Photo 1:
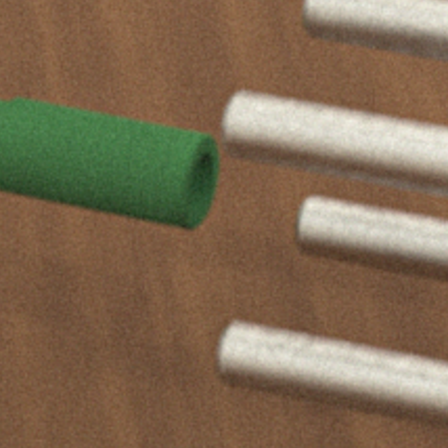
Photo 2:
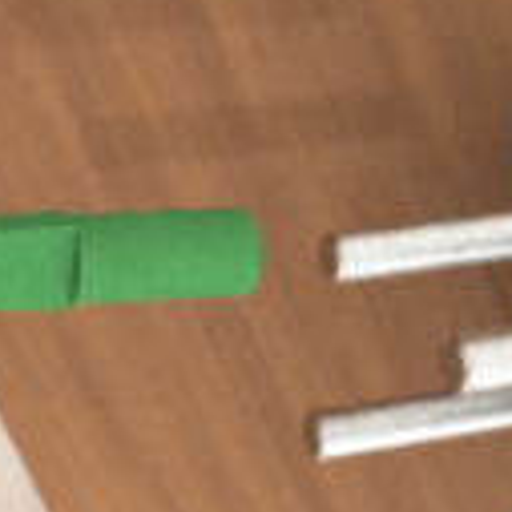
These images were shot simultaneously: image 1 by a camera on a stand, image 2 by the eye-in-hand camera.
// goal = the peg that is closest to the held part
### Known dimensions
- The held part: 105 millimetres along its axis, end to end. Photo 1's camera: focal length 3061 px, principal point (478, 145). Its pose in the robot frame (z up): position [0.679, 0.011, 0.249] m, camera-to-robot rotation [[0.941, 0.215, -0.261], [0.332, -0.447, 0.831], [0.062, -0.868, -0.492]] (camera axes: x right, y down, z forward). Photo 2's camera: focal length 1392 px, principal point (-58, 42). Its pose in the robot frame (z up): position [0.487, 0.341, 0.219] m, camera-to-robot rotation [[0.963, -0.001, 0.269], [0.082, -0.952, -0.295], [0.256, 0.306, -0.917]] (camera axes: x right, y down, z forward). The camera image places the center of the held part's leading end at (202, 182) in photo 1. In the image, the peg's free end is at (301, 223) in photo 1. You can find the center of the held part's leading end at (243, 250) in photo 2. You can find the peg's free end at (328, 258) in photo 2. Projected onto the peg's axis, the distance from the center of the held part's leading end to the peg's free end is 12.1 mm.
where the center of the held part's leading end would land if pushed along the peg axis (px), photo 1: (310, 203)

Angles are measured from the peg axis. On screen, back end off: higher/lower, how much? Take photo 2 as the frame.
Higher, 4°
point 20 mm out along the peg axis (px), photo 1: (122, 190)
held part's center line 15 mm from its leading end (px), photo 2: (125, 256)
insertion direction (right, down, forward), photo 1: [0.97, 0.17, -0.19]

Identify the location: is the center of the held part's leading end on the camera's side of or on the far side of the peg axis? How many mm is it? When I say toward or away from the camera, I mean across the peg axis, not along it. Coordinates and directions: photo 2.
2.3 mm to the camera's side
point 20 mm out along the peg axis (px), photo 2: (178, 278)
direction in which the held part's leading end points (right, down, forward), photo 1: [0.95, 0.18, -0.26]
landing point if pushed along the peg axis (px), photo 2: (333, 238)

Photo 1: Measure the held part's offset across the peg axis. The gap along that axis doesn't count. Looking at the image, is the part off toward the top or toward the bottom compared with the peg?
It's off toward the top of the image.

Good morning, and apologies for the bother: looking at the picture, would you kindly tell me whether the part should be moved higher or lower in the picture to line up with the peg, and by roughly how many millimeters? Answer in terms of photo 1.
Lower, by 2.3 mm
